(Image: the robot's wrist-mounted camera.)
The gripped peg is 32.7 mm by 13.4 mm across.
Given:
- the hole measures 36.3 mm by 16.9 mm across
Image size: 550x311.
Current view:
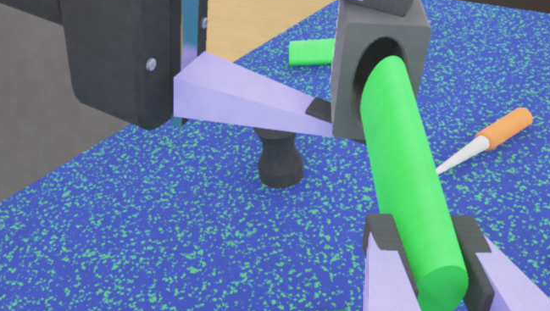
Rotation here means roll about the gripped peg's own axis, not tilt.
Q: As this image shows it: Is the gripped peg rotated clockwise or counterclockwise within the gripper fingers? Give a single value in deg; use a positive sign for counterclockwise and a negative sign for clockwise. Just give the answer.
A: -0.1
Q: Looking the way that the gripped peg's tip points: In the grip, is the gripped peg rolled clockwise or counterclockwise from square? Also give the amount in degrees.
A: clockwise, 0.1 degrees
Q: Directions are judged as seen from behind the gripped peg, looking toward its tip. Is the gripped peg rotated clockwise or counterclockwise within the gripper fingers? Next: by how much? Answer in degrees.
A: clockwise, 0.1 degrees
